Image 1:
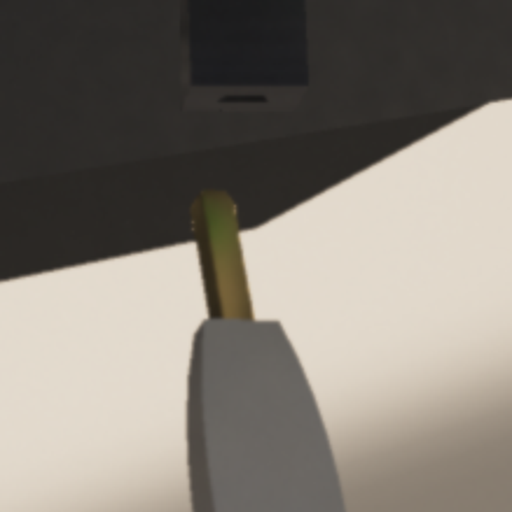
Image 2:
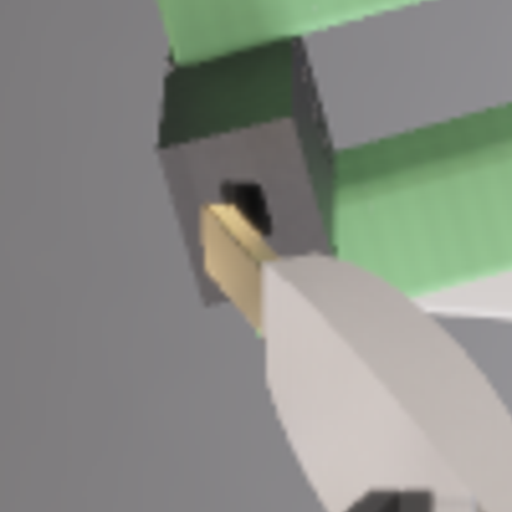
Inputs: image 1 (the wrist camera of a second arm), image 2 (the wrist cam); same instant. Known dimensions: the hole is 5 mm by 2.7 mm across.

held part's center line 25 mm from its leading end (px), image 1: x=254, y=433
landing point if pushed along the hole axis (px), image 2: x=217, y=172
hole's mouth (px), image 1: x=243, y=98
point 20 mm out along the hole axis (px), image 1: x=250, y=300
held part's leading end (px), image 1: x=212, y=194
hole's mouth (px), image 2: x=247, y=212

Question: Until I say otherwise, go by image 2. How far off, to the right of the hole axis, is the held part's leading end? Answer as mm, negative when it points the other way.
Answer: -2.1

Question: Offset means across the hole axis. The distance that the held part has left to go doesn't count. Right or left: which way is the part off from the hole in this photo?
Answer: It's off to the left.

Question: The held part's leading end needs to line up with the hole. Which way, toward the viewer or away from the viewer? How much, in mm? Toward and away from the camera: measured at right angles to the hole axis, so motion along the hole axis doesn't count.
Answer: away, 2.6 mm

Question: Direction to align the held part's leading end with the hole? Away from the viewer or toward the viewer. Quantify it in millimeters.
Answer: away, 2.6 mm

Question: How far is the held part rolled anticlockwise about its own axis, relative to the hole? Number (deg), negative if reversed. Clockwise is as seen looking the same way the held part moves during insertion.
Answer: -13

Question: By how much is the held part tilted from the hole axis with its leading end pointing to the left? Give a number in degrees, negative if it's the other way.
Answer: 19
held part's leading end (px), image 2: x=213, y=227
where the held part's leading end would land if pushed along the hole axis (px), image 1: x=210, y=101
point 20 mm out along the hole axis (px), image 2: x=241, y=338

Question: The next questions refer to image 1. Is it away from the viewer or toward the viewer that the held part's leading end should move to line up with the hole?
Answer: toward

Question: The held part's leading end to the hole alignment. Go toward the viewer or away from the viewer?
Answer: toward

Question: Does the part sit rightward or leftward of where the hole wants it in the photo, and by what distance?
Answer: Leftward, 3.3 mm
